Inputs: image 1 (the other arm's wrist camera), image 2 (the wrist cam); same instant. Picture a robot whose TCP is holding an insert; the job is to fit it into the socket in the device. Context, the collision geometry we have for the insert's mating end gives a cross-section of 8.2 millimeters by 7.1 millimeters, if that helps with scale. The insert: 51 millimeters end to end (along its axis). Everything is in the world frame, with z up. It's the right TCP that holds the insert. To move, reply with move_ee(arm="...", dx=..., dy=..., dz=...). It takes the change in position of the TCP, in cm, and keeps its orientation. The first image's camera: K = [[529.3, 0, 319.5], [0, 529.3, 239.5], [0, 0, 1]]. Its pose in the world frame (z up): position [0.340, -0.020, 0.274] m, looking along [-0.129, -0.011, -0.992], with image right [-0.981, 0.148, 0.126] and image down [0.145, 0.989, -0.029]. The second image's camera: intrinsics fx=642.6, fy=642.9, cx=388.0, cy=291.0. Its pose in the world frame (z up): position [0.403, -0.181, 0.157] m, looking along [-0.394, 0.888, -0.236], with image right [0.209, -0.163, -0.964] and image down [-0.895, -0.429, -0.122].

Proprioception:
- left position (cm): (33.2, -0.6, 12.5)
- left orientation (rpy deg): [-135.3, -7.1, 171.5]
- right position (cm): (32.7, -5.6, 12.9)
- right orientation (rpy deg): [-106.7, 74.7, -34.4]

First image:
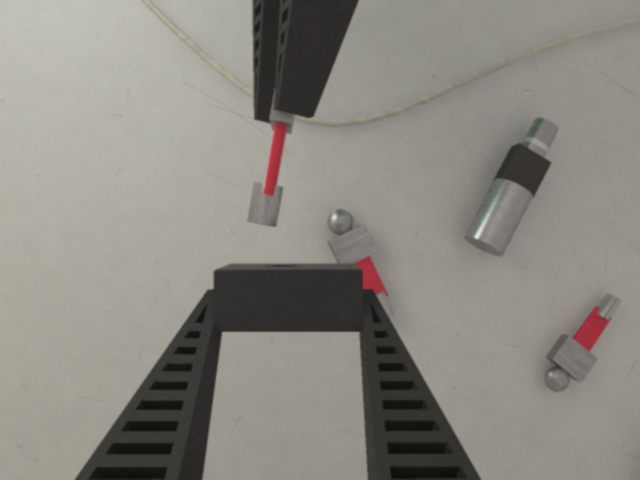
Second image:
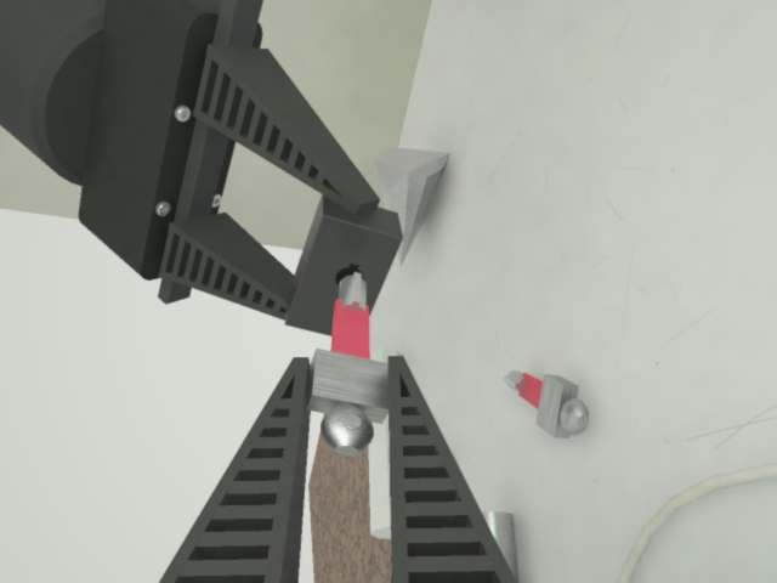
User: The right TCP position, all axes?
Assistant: (32.7, -5.6, 12.9)

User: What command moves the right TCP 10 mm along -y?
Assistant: move_ee(arm="right", dx=0.0, dy=-1.0, dz=0.0)
